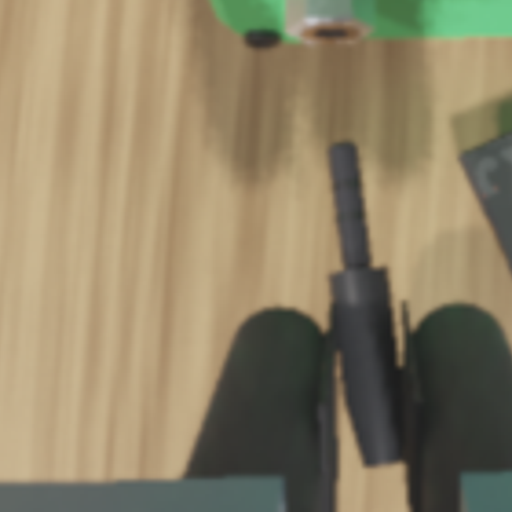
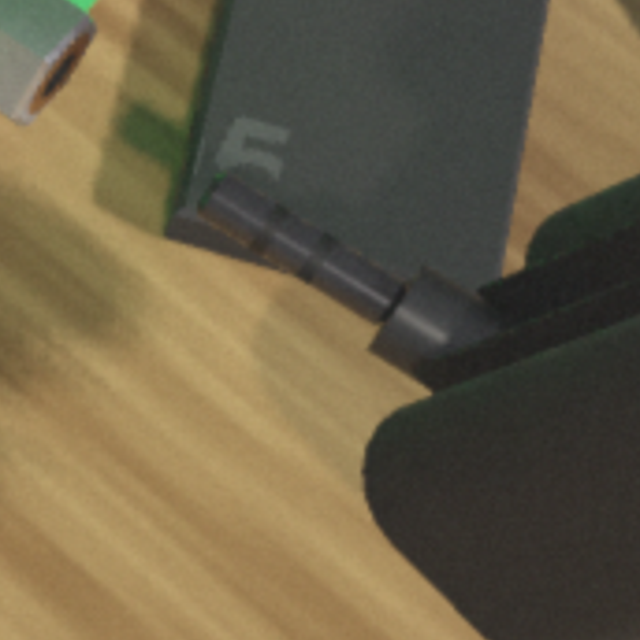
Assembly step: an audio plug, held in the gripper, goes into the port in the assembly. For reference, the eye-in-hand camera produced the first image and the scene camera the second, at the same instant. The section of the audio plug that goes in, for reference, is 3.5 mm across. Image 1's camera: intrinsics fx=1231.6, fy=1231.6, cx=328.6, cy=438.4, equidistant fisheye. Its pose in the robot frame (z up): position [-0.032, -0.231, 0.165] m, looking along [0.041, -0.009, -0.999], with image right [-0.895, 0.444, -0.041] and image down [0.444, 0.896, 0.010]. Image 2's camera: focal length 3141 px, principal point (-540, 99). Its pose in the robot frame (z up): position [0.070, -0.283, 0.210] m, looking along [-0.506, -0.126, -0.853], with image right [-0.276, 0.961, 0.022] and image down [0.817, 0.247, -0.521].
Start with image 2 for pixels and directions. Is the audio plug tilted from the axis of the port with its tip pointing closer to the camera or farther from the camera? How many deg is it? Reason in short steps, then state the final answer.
If it were straight, the audio plug would be seen about 83° from end-on
It's seen about 89° from end-on
Its back end leans 89 - 83 = 6° farther from the camera, so its tip points closer to the camera
So: Closer, 6°

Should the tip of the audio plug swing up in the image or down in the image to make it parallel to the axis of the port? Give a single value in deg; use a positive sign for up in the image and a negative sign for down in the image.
3

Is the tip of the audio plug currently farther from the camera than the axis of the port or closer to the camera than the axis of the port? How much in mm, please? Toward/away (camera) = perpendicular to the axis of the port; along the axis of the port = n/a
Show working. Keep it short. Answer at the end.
Image 2: tip at (206, 189), port at (58, 74)
Image 1: tip at (341, 143), port at (330, 33)
Let g be the gap along the axis, d the offset away from image 2's camera, and s the offset downward in image 2
s ≈ 0.7 mm
In image 2 it looks 12.1 mm out along the axis: 0.98 g + 0.19 d = 12.1
In image 1 it looks 0.9 mm across the axis (right is positive): 0.56 d - 0.83 s = 0.9
Solving: g = 11.8 mm, d = 2.6 mm
So: Farther, 2.6 mm

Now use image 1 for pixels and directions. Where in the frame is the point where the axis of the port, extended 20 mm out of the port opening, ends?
(334, 212)

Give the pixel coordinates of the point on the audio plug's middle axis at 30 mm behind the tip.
(376, 416)

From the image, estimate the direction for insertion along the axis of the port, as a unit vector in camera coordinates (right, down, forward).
[-0.02, -1.00, -0.01]

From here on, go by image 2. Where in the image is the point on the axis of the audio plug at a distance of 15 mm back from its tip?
(409, 316)

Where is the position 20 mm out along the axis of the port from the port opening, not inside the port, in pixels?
(314, 252)

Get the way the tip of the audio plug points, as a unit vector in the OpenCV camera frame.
[-0.81, -0.54, 0.23]

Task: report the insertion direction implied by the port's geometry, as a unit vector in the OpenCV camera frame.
[-0.75, -0.57, 0.33]

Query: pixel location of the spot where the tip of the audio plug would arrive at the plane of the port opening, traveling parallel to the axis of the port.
(58, 87)

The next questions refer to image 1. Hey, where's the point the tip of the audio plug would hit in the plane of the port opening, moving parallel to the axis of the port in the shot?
(339, 40)

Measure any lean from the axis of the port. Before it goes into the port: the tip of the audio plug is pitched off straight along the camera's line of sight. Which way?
Toward the lens

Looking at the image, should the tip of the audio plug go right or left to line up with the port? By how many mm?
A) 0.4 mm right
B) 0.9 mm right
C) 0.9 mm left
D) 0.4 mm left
C

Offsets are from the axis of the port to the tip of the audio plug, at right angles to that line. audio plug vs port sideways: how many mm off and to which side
0.9 mm, right
